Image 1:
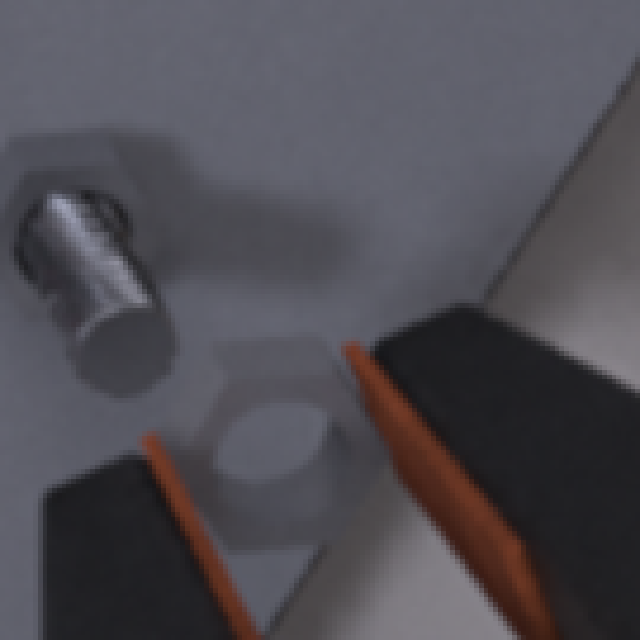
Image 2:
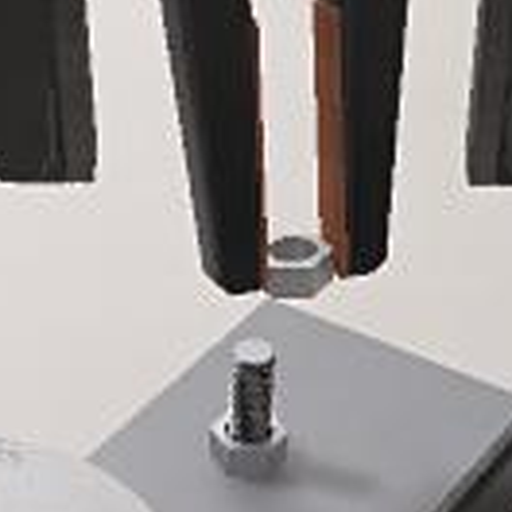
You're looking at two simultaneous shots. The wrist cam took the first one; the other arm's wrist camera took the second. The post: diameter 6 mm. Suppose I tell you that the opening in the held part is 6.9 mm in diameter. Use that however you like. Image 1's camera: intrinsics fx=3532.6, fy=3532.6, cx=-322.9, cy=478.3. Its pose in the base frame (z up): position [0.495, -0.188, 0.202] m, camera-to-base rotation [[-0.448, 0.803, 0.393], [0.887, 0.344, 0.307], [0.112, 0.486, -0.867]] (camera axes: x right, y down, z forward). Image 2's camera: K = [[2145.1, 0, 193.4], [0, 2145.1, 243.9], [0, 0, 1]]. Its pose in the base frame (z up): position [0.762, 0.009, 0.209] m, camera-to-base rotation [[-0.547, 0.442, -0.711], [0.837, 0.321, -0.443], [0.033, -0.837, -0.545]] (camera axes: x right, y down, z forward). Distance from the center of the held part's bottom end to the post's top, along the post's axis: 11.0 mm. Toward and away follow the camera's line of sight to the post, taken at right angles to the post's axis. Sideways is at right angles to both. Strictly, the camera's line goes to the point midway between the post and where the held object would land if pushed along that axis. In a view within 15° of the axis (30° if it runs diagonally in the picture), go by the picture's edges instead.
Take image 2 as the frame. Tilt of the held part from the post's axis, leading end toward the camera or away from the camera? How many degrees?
toward, 3.5°
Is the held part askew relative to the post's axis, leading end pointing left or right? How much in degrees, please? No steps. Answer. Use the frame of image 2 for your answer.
right, 3.6°
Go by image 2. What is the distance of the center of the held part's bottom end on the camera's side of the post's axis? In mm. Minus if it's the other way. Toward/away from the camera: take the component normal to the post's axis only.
-1.2
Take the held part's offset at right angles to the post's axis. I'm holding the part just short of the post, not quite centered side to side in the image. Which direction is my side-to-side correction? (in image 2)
Leftward.
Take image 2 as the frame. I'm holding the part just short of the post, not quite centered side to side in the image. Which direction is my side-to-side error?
Rightward.
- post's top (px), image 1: (126, 352)
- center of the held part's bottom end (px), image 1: (262, 421)
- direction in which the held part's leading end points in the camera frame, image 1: [-0.05, -0.44, 0.90]
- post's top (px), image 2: (254, 350)
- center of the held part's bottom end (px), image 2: (292, 282)
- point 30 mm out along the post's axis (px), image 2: (265, 163)
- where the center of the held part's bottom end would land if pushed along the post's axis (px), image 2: (287, 347)
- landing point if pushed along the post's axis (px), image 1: (210, 325)
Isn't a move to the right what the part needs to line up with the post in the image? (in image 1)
No
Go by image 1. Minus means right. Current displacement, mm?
-4.6 mm
